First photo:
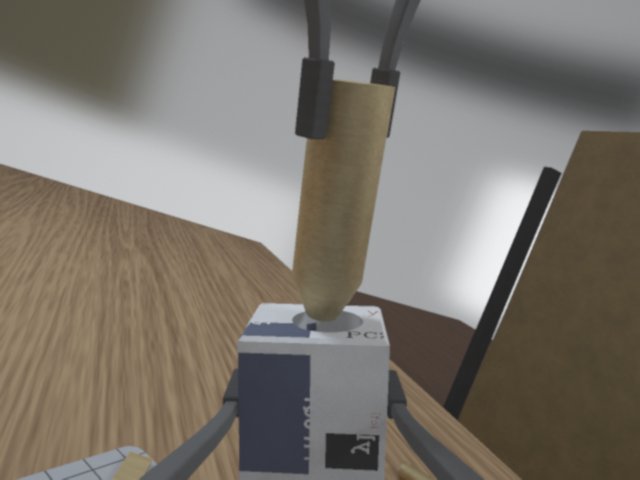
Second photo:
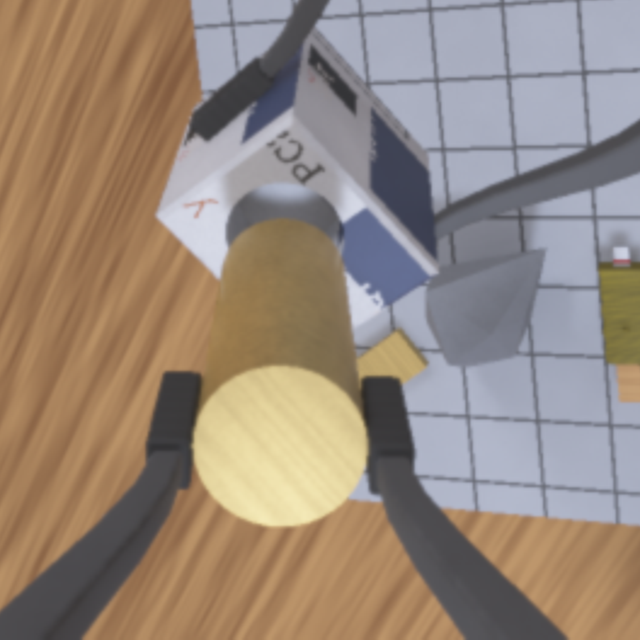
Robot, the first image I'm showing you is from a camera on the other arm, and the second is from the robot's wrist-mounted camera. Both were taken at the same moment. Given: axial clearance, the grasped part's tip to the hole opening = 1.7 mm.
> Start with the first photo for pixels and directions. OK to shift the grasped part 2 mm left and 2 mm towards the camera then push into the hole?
No. That move goes the wrong way. Swing the grasped part's tail end 6.2° left and 11.1° away from the camera, pivoting on its leading end. Move the grasped part 2 mm right and 2 mm towards the camera. Then slide it straight in.
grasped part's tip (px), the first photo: [322, 313]
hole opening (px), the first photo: [327, 320]
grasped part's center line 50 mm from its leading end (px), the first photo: [343, 161]
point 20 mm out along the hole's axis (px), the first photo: [328, 259]
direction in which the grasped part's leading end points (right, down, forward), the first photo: [-0.12, 0.93, 0.34]
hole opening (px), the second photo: [284, 235]
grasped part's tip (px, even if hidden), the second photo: [283, 251]
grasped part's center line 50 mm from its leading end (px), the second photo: [281, 369]
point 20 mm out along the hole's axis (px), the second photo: [276, 295]
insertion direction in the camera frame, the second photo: [0.09, -0.38, 0.92]
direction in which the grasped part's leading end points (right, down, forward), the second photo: [0.02, -0.18, 0.98]
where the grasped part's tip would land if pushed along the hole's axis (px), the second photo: [284, 247]
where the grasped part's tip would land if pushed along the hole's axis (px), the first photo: [321, 318]
